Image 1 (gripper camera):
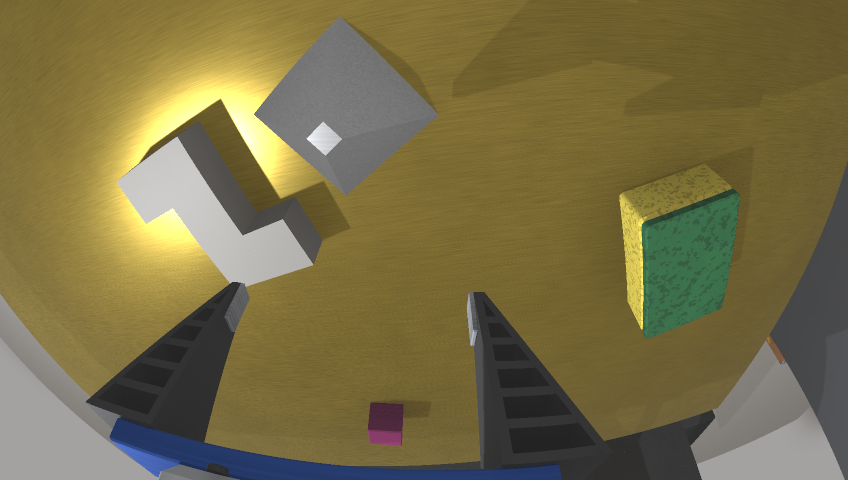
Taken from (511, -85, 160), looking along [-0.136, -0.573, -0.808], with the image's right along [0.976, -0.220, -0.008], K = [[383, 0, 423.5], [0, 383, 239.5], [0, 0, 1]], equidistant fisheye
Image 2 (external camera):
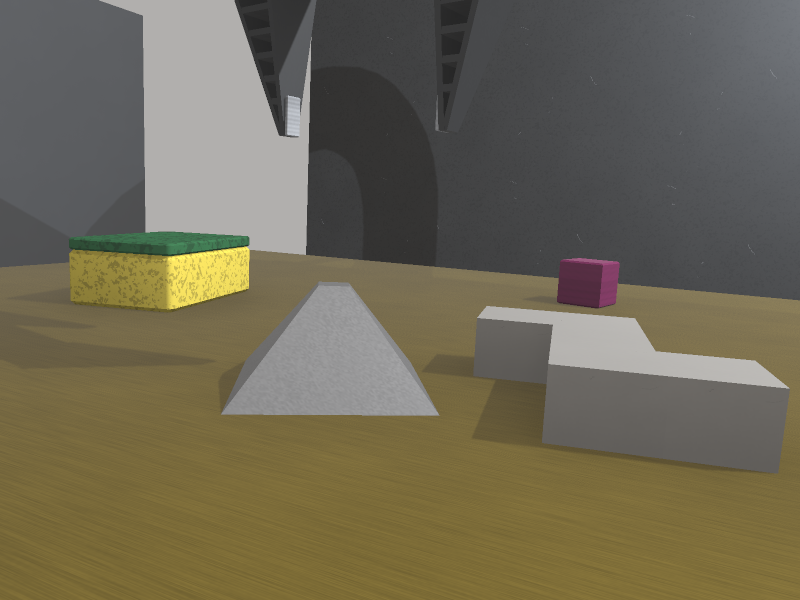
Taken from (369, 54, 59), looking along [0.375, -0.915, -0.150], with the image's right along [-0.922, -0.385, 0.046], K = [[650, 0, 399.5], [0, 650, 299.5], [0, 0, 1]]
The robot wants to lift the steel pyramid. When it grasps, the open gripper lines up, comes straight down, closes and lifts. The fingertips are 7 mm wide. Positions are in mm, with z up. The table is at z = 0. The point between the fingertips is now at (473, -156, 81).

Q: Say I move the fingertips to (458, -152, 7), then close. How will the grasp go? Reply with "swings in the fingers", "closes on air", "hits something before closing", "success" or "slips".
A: slips
